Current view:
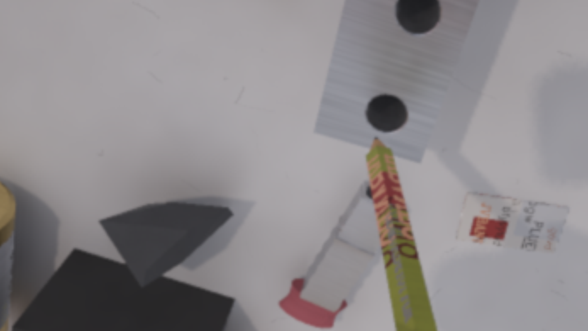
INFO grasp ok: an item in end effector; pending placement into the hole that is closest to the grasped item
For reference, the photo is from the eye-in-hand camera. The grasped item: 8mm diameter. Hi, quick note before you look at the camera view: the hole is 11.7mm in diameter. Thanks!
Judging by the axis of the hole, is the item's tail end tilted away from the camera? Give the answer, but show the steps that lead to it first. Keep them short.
Leading end at (375, 138)
50 mm back along its center line: (398, 244)
If it were straight, that would be at (354, 250)
The difference has a component of 11.1 px towards the camera
At about 3.82 px/mm, that's 11.1 / 3.82 = 2.9 mm
Its tail end leans asin(2.9 / 50) = 3° that way, so its leading end points away from the camera
Answer: No
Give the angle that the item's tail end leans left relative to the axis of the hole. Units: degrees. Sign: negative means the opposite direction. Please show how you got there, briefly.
Leading end at (375, 138)
50 mm back along its center line: (398, 244)
If it were straight, that would be at (354, 250)
The difference has a component of 42.5 px right
At about 4.82 px/mm, that's 42.5 / 4.82 = 8.8 mm
Its tail end leans asin(8.8 / 50) = 10° that way, so its leading end points left
Answer: -10
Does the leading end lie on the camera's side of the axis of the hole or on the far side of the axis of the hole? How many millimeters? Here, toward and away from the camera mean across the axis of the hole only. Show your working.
Leading end at (375, 138), hole at (386, 114)
Gap along the axis ≈ 9.9 mm
Pushed straight in, it lands at (379, 121)
Its miss has a component of 8.9 px away from the camera
Scale that way ≈ 3.19 px/mm
Offset = 8.9 / 3.19 = 2.8 mm
Answer: 2.8 mm to the far side
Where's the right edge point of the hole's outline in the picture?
(406, 118)
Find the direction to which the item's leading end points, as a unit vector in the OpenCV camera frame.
[-0.16, -0.55, 0.82]
